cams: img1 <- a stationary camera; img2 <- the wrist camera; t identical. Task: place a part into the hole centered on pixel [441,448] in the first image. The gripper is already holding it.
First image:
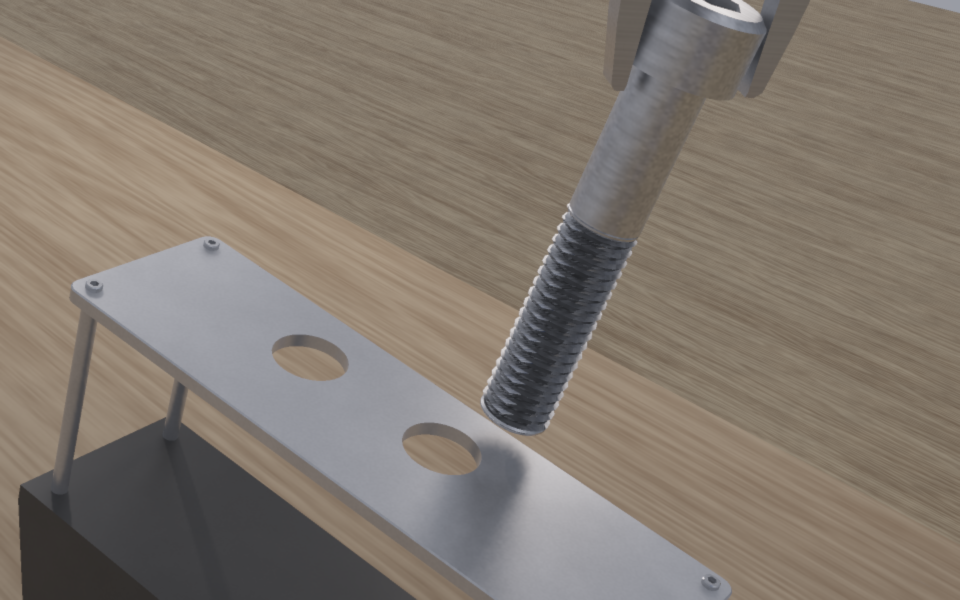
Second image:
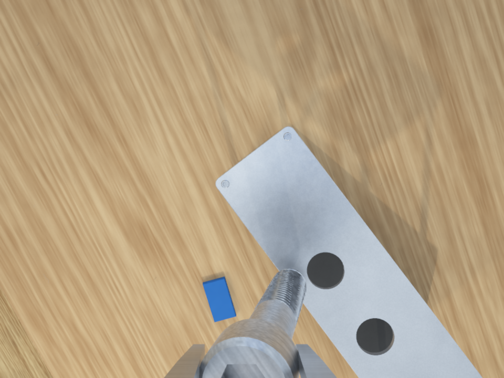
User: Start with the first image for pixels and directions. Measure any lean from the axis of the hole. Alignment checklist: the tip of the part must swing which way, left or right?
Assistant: right
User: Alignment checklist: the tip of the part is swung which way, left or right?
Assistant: left
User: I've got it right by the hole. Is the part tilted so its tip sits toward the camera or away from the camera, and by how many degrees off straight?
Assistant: Tip toward the camera, 5°
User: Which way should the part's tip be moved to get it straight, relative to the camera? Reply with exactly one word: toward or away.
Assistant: away
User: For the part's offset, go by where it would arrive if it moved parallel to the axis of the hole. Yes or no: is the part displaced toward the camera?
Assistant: No
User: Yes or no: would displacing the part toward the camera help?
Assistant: Yes
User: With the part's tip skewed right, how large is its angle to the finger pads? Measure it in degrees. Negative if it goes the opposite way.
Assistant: -11
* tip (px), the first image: x=512, y=414
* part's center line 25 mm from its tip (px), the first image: x=548, y=338
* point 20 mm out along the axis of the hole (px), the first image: x=462, y=387
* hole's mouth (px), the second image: x=325, y=270
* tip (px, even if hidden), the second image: x=289, y=285
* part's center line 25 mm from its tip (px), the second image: x=284, y=297
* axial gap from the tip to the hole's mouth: 0.7 cm
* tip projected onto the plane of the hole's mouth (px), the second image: x=289, y=282
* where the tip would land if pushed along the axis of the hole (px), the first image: x=505, y=434
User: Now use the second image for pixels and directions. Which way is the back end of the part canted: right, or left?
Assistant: It's canted left.
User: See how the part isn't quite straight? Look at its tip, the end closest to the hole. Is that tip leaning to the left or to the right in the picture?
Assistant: Right
